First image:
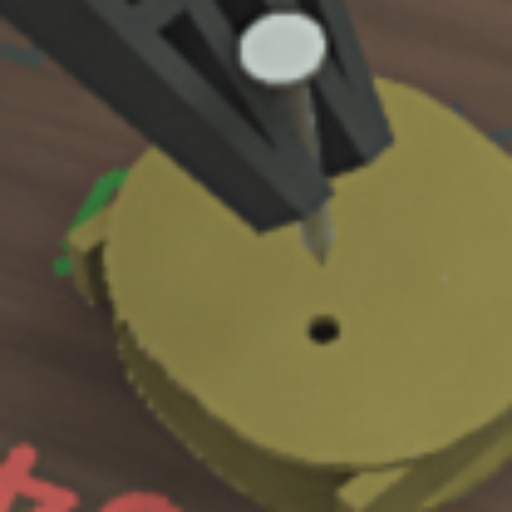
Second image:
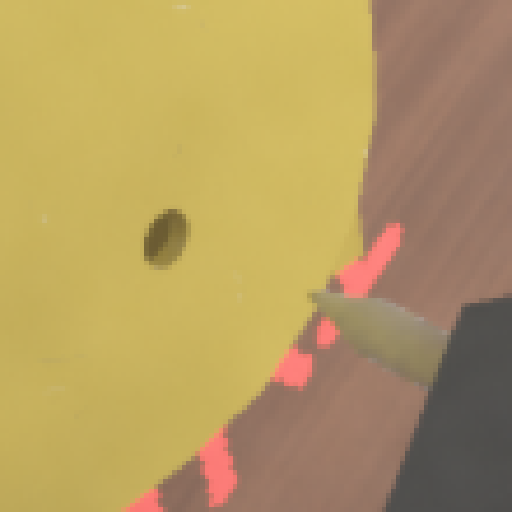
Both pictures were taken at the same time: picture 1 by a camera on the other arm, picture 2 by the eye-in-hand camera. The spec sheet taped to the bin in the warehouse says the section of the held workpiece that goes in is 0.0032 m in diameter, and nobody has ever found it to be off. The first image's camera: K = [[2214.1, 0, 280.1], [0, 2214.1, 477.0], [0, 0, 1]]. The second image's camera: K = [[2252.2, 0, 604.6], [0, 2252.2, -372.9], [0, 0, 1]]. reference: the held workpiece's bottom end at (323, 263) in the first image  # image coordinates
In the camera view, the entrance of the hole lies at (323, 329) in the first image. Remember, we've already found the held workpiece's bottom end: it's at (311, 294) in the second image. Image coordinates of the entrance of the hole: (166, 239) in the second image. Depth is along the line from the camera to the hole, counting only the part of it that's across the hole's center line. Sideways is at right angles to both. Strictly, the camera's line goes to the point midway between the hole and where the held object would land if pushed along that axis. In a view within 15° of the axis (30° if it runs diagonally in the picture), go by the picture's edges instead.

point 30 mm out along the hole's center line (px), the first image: (320, 144)
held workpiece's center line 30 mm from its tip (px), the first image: (286, 72)
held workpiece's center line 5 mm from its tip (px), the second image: (376, 328)
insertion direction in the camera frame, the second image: [-0.80, -0.11, 0.59]
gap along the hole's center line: 11.7 mm
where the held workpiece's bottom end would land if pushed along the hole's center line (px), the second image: (167, 238)
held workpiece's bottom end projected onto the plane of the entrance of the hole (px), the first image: (323, 329)

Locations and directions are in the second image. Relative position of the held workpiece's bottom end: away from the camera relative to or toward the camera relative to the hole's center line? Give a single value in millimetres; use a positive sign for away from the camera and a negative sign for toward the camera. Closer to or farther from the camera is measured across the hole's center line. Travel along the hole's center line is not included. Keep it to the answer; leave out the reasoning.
0.1

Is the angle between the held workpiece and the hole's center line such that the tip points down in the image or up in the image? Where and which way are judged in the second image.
up

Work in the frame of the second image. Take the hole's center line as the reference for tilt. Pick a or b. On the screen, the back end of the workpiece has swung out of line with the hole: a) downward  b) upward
a
